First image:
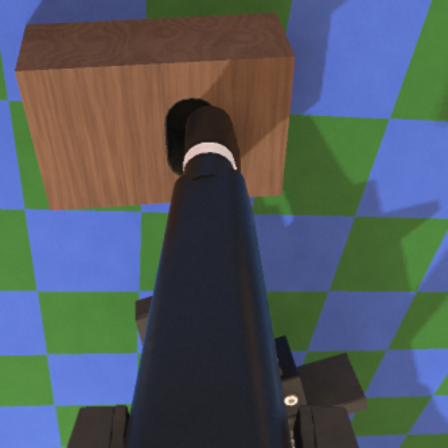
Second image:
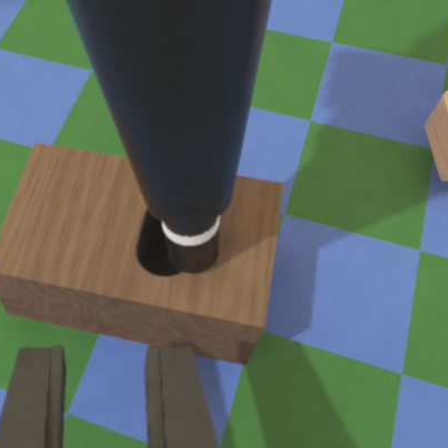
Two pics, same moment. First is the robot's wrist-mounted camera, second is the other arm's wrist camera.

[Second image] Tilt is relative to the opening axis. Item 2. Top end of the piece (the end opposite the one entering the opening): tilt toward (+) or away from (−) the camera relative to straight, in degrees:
4.1°
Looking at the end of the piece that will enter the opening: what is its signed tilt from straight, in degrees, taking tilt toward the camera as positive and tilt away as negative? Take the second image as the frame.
-4.1°
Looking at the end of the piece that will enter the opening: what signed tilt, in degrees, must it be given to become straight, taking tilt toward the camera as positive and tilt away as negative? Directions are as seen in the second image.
4.1°
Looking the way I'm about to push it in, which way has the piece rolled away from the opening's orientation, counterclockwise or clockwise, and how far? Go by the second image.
Counterclockwise, 13.5°.
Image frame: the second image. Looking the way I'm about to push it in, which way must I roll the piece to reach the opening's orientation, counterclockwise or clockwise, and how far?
Clockwise, 13.5°.
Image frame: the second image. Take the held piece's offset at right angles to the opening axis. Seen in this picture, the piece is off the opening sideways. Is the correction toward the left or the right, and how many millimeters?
Toward the left, 5.4 mm
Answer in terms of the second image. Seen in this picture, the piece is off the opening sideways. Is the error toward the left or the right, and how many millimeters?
Toward the right, 5.4 mm
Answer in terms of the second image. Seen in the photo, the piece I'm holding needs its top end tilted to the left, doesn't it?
No
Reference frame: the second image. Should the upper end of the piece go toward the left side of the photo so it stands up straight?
No
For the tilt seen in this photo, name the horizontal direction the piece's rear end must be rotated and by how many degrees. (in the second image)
Right, 6.4°
